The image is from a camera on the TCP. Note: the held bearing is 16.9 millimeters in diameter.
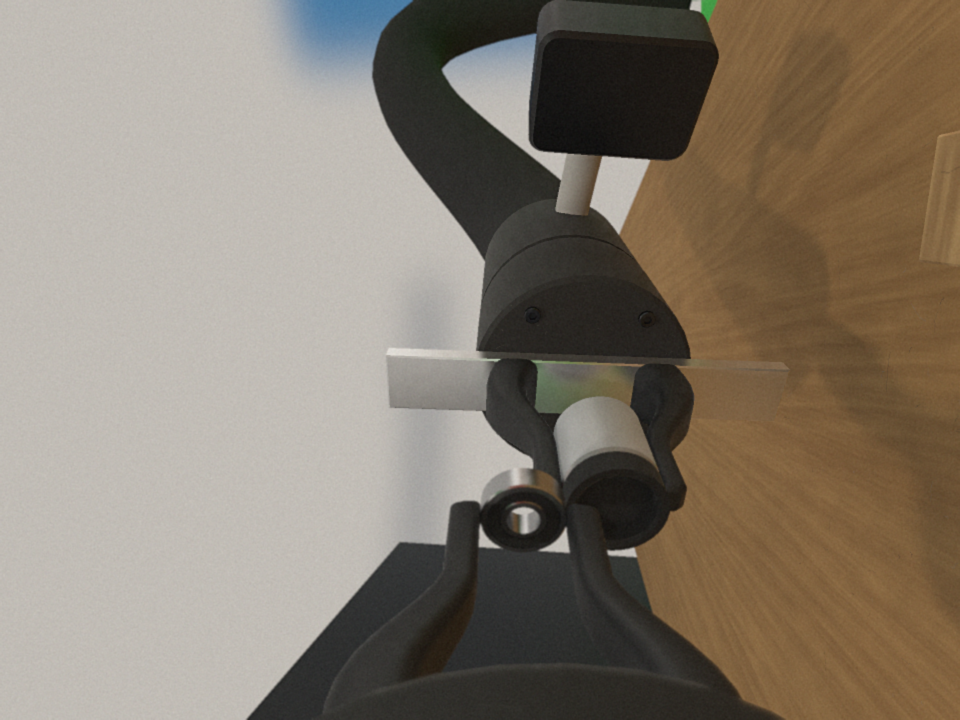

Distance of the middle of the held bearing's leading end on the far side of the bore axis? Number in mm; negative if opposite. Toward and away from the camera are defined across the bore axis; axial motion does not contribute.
-12.6

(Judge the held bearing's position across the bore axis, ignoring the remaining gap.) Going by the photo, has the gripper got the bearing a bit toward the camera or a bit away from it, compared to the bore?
A bit toward the camera, 12.6 mm.

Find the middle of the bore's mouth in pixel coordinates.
[617, 511]

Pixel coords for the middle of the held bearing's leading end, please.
[522, 502]

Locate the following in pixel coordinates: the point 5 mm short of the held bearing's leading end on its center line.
[523, 519]

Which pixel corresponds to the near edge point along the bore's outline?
[613, 479]

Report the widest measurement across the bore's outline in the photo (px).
82

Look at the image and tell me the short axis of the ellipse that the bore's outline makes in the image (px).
63

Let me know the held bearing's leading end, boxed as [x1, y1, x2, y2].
[480, 467, 564, 534]

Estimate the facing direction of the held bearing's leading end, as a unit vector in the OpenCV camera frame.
[0.02, -0.45, 0.89]

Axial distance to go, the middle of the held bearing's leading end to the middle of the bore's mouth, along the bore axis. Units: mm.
7.7 mm

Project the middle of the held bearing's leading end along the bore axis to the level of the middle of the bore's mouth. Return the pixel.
[521, 478]
